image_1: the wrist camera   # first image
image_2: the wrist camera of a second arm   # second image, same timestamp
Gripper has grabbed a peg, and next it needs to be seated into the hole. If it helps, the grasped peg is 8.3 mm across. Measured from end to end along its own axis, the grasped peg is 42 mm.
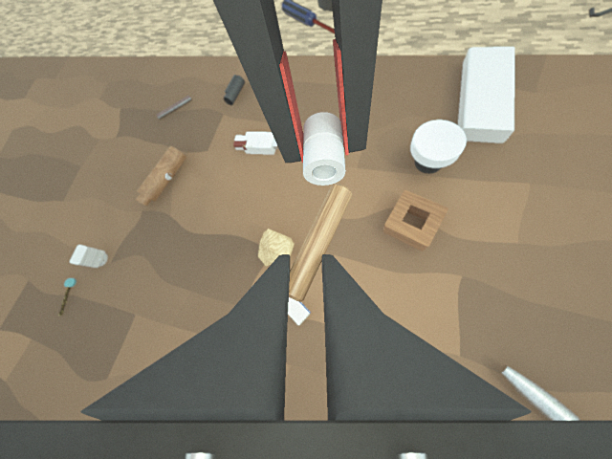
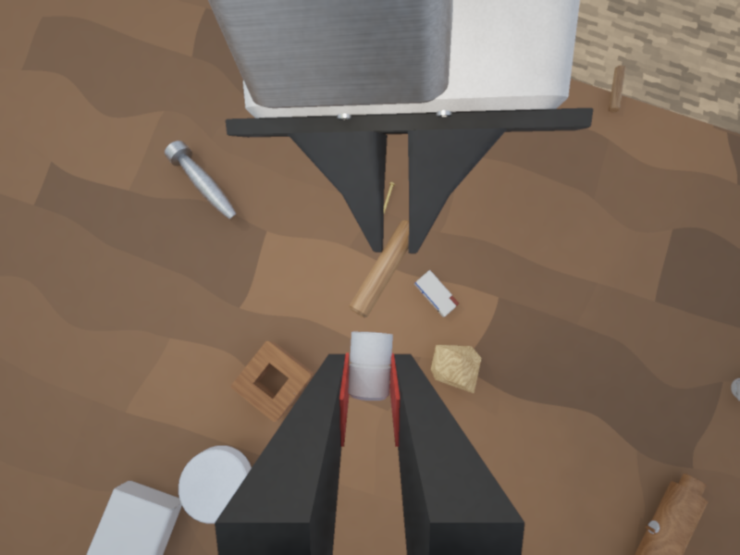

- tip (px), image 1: (342, 188)
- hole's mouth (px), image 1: (324, 173)
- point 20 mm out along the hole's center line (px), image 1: (326, 221)
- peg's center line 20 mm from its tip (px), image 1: (319, 238)
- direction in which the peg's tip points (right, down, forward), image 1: [0.43, -0.88, 0.20]
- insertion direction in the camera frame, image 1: [0.00, -0.91, 0.41]
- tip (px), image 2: (357, 313)
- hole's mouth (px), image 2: (372, 333)
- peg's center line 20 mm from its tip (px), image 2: (383, 270)
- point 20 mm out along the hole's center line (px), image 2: (375, 281)
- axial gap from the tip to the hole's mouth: 7 mm
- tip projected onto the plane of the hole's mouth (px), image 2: (356, 332)
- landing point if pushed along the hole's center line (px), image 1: (341, 172)
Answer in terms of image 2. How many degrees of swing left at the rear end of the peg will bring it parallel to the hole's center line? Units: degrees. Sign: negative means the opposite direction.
27
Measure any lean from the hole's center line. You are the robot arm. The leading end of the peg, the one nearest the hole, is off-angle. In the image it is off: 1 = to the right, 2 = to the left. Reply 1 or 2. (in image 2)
2
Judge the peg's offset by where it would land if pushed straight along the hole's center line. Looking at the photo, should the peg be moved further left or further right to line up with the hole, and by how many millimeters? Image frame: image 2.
Further right, 6 mm
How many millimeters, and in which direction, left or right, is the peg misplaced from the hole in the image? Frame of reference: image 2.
6 mm, left
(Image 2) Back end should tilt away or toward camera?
toward
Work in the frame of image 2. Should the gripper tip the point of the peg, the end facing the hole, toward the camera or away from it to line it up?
Away from it
